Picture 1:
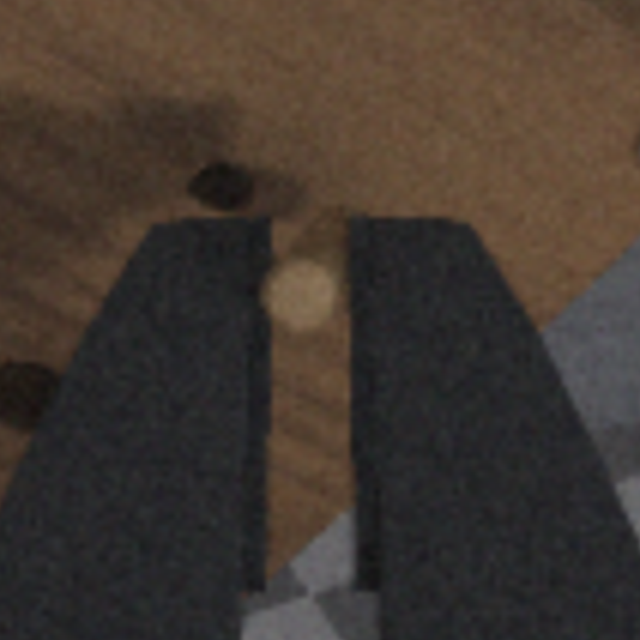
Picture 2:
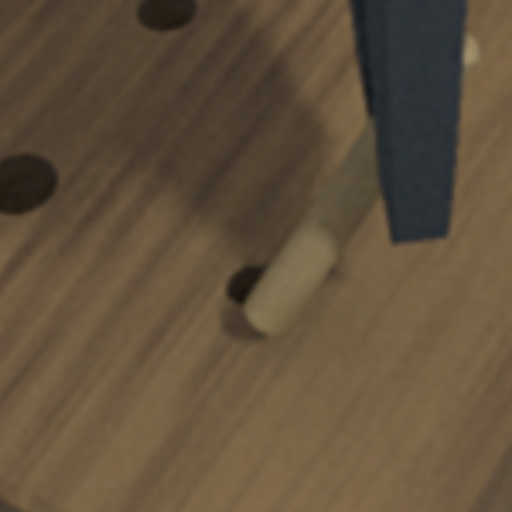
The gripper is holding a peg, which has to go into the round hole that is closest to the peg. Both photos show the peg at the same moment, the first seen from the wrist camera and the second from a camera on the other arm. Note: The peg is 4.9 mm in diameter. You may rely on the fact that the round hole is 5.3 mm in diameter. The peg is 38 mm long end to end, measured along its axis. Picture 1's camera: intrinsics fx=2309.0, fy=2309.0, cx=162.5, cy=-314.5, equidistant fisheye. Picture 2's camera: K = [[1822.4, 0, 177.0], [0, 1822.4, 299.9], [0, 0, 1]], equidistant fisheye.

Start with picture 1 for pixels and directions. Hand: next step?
Swing the peg's back end 6° right and 33° away from the camera, pivoting on its tip. Move the peg 10.0 mm left and 1.3 mm away from the camera. Then guide it straight in.
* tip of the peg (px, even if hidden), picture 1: (340, 233)
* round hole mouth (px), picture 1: (221, 190)
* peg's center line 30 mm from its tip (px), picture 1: (307, 280)
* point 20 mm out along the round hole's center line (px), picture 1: (213, 346)
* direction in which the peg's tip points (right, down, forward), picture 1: [0.15, 0.12, 0.98]
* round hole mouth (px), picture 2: (250, 284)
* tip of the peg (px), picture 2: (264, 318)
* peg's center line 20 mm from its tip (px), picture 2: (361, 179)
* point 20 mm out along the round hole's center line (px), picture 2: (229, 158)
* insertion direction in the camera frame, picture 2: [0.13, 0.59, 0.79]
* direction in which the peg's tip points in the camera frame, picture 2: [-0.41, 0.64, 0.64]
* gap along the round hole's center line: 7.2 mm
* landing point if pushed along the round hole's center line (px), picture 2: (270, 360)
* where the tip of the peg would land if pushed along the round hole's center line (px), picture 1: (339, 179)
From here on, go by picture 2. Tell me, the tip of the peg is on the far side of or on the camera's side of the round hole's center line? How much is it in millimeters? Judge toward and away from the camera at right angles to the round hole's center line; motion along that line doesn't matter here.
camera's side, 10.1 mm
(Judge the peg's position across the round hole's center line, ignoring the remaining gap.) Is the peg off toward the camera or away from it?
toward
